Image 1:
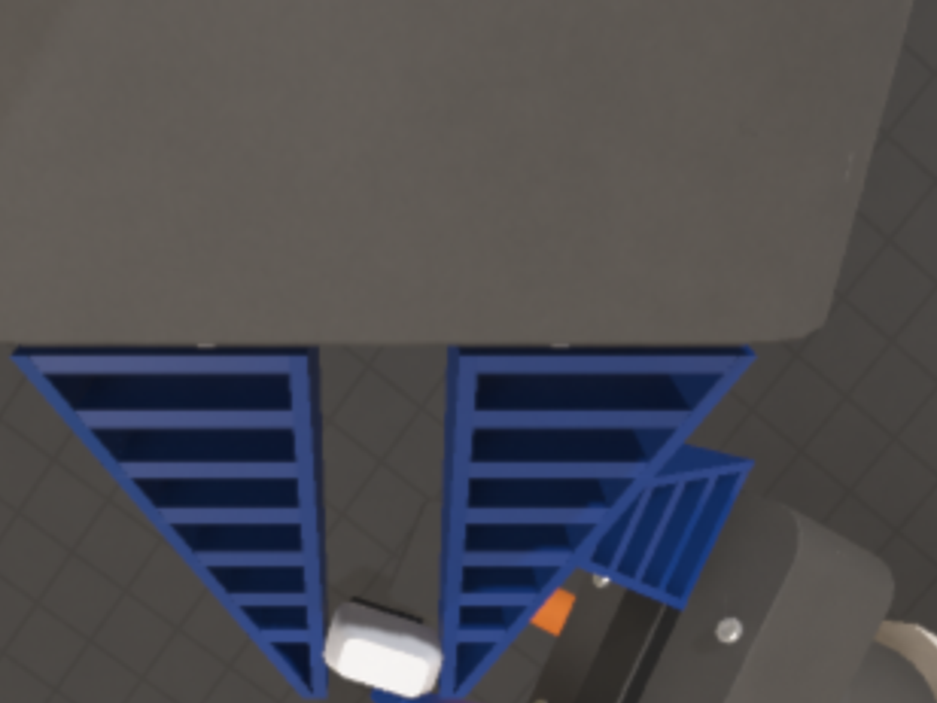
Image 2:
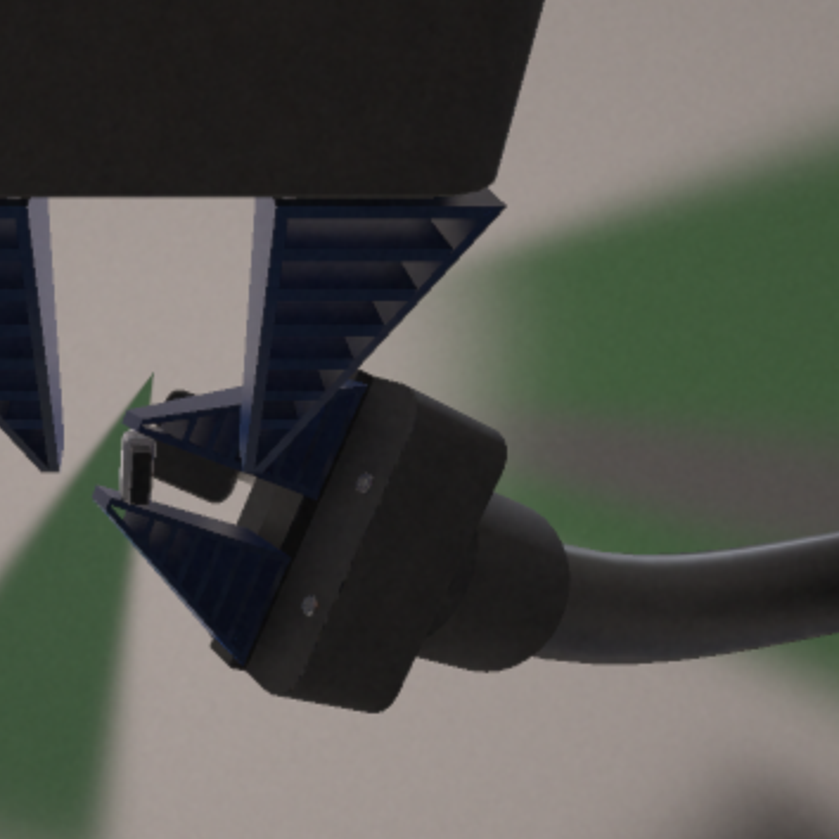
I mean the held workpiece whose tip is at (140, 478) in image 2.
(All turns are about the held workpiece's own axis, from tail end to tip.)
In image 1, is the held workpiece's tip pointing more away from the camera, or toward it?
Away
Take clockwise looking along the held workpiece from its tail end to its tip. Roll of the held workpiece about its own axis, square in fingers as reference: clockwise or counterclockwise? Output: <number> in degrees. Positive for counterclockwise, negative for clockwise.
-18
